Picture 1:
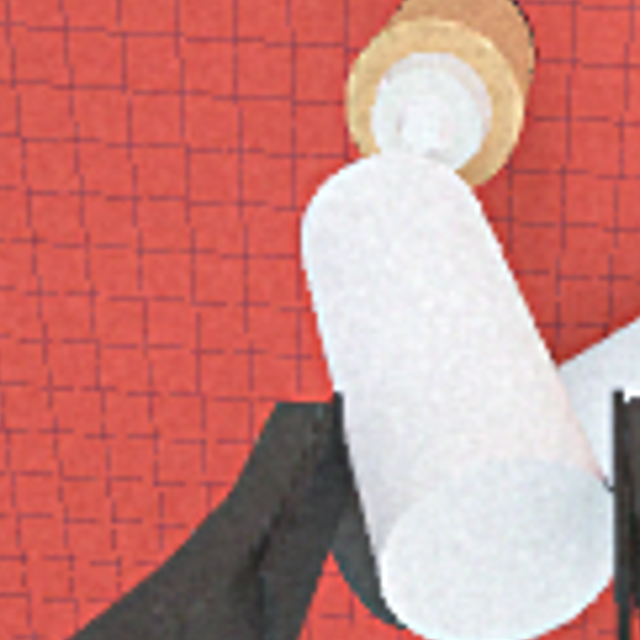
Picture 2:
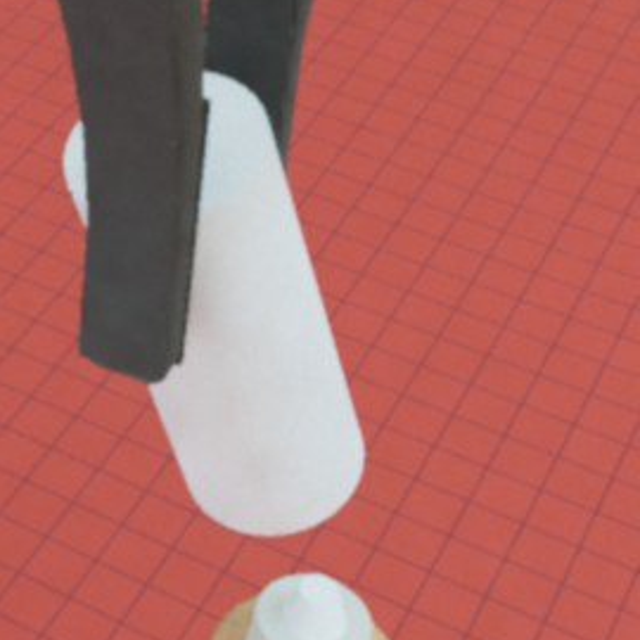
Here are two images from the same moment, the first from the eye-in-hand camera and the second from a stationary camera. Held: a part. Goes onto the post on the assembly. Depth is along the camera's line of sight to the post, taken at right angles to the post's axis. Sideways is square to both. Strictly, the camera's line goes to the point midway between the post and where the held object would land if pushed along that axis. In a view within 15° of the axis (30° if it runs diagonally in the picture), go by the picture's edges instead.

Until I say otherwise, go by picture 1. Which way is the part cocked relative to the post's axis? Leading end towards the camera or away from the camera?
towards

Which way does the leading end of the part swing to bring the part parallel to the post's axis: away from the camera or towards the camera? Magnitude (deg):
3° away

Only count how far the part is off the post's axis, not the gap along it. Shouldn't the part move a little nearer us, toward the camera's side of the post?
Yes

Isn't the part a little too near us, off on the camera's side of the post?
No

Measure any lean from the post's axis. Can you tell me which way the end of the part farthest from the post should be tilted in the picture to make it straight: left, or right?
Left

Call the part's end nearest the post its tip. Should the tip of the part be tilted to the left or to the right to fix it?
The tip should be tilted to the right.

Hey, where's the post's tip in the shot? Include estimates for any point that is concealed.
[421, 134]

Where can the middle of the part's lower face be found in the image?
[392, 236]

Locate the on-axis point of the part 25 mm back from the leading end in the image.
[438, 367]

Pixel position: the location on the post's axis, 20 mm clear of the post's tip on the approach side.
[398, 180]

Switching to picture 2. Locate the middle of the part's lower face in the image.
[273, 459]

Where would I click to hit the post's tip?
[318, 589]

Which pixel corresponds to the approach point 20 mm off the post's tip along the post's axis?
[340, 460]

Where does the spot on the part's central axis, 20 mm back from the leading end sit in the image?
[235, 349]

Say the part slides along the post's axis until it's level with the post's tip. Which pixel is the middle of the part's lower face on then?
[259, 553]

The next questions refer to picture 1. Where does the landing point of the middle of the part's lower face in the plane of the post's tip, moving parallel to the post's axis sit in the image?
[410, 198]

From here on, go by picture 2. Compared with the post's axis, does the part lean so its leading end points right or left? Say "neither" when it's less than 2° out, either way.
right
